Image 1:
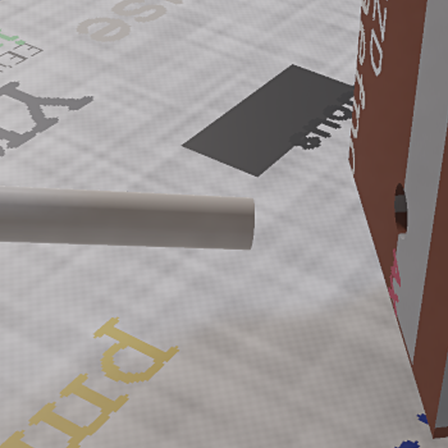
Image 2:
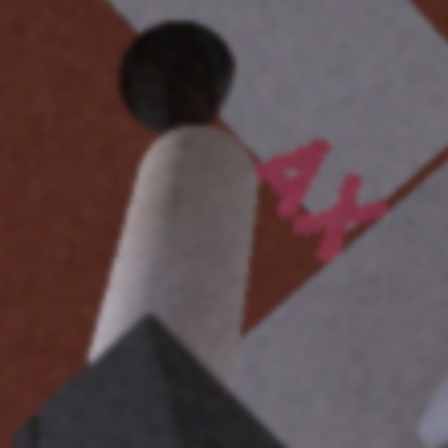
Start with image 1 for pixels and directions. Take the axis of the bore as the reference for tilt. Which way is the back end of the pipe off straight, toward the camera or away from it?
Toward the camera, by 3°.
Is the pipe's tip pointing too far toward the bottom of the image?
Yes
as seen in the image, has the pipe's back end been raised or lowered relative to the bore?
it's been raised.
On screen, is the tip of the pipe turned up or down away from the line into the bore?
down
